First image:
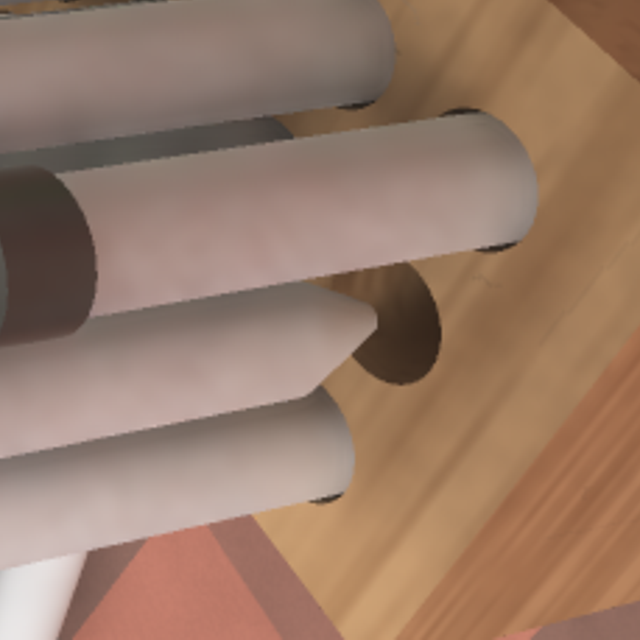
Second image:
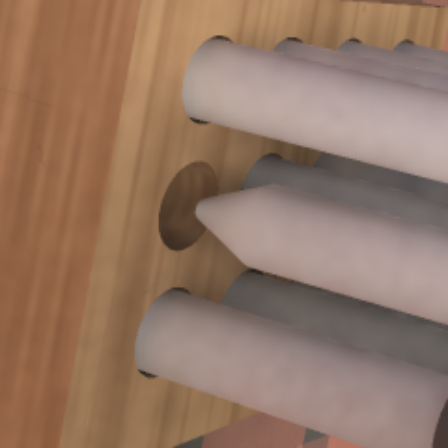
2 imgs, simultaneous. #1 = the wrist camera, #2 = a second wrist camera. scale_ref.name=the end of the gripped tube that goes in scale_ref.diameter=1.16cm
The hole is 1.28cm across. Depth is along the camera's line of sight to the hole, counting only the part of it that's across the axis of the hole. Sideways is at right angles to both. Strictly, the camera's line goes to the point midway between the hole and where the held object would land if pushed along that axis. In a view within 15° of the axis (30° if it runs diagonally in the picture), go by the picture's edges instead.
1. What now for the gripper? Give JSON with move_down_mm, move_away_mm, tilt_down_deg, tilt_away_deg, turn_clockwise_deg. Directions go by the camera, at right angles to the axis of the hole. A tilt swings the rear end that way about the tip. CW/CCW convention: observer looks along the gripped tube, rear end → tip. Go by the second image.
{"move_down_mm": 0.1, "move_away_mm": -0.2, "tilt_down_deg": 0, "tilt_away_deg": 0, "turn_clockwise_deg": 0}

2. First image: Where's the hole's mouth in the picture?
(384, 315)

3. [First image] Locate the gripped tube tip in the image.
(365, 317)

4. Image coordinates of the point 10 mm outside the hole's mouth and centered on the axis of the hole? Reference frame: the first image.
(301, 331)

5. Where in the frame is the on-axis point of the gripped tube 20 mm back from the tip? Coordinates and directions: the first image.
(193, 349)

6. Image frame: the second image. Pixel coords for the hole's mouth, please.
(189, 205)

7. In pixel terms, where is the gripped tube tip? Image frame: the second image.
(202, 208)

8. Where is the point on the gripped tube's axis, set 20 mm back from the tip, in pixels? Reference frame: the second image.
(322, 241)

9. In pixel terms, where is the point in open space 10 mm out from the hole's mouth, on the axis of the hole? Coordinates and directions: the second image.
(247, 222)

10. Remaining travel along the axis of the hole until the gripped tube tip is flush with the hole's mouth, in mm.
2 mm

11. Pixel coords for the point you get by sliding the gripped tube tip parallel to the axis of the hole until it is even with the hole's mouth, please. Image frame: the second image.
(190, 205)

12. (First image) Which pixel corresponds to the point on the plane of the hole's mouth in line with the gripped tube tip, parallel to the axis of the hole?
(382, 314)
